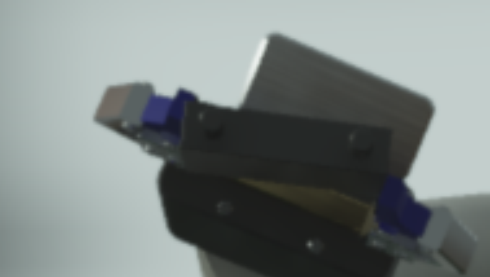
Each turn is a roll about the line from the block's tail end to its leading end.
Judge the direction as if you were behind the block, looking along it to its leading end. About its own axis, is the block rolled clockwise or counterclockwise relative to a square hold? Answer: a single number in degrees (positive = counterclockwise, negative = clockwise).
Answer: -16
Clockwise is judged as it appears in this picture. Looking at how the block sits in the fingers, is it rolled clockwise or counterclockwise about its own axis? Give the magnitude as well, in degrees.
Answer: 16° counterclockwise
